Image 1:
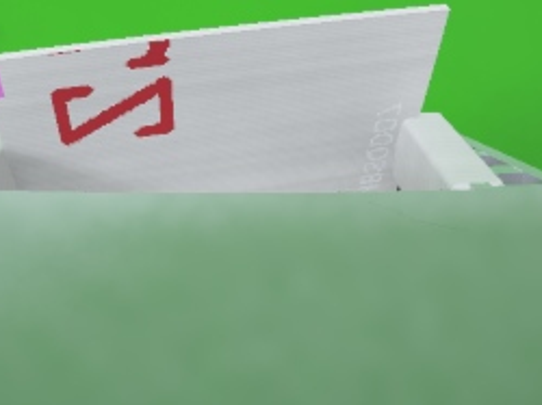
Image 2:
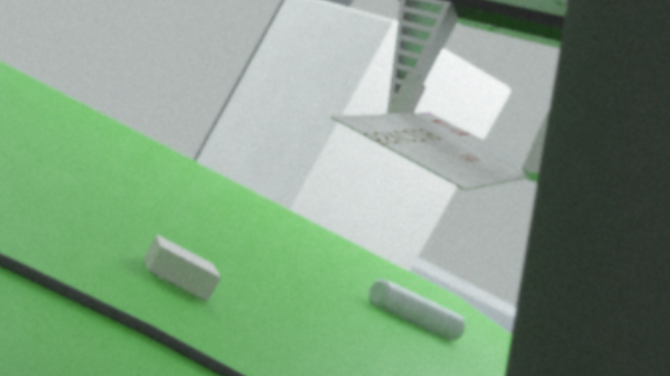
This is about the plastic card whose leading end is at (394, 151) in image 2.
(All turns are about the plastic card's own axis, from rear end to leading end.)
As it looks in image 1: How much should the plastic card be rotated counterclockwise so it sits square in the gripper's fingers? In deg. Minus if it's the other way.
-10

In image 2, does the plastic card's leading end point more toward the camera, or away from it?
toward
